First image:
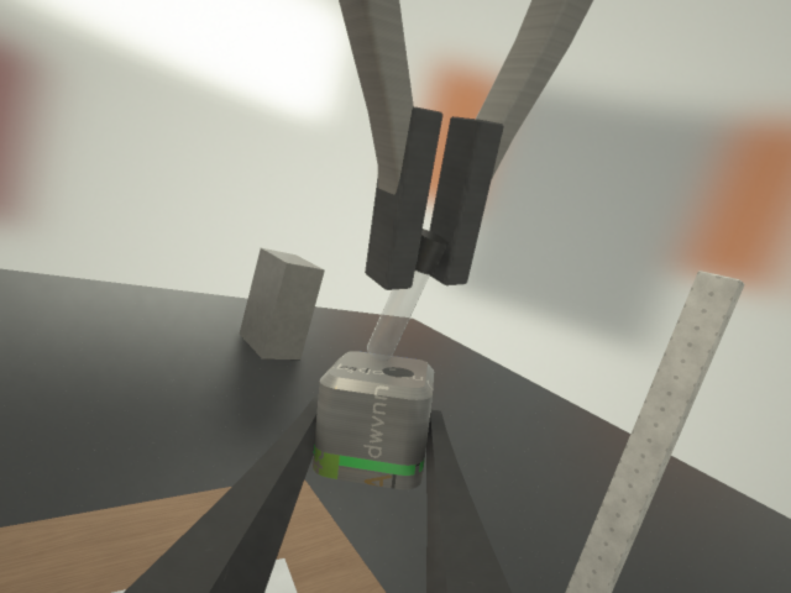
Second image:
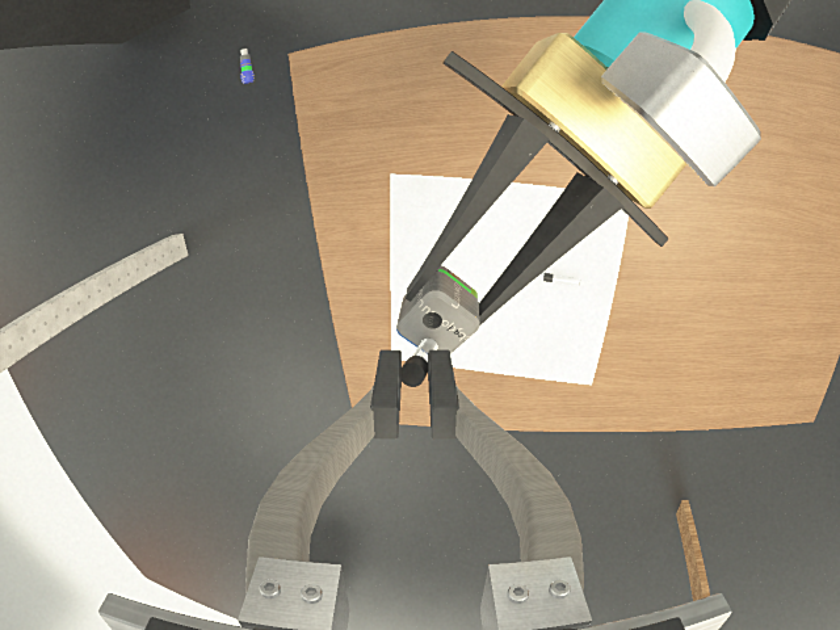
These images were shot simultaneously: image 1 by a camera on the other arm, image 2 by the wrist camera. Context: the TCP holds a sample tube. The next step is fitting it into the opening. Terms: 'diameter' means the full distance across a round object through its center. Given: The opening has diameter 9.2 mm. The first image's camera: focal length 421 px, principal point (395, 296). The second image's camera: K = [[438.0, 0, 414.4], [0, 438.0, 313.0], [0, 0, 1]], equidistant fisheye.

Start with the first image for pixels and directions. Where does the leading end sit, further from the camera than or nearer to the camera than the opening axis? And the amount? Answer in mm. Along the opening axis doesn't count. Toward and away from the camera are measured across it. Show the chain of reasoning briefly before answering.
The first image: leading end at (378, 353), opening at (398, 372)
The second image: leading end at (429, 346), opening at (432, 320)
Let g be the gap along the axis, d the offset away from the first image's camera, and s the offset to the right in the first image
s ≈ -6.4 mm
In the first image it looks 5.1 mm out along the axis: 0.95 g + 0.3 d + 0.01 s = 5.1
In the second image it looks 12.1 mm out along the axis: 0.57 g + 0.72 d - 0.4 s = 12.1
Solving: g = 1.7 mm, d = 11.9 mm
=> Further, 11.9 mm
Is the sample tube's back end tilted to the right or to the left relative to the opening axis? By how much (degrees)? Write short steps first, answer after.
Leading end at (378, 353)
30 mm back along its center line: (416, 269)
If it were straight, that would be at (388, 257)
The difference has a component of 29.2 px to the right
At about 3.41 px/mm, that's 29.2 / 3.41 = 8.6 mm
Its back end leans asin(8.6 / 30) = 17° that way, so its leading end points to the left
=> Right, 17 degrees
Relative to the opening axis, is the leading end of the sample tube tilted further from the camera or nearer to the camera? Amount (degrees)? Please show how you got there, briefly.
If it were straight, the sample tube would be seen about 75° from end-on
It's seen about 60° from end-on
Its back end leans 75 - 60 = 15° nearer to the camera, so its leading end points further from the camera
=> Further, 15 degrees
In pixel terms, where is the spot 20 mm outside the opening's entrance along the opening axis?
(405, 302)
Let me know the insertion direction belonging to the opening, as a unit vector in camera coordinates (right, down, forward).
[-0.11, 0.99, 0.13]
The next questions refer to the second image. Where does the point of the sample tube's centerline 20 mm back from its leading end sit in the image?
(421, 358)
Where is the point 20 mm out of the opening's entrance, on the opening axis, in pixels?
(429, 347)
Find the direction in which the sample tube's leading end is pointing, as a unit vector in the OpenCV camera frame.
[0.19, -0.20, 0.96]
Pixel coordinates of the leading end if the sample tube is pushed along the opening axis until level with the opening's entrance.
(429, 344)
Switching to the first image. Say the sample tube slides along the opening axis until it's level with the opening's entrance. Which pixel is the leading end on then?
(378, 358)
